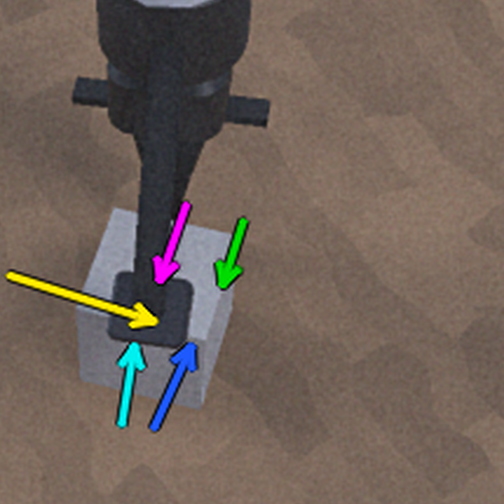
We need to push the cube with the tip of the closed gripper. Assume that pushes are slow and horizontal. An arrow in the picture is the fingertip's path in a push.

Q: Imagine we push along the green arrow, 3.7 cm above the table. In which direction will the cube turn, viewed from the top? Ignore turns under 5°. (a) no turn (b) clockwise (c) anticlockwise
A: b
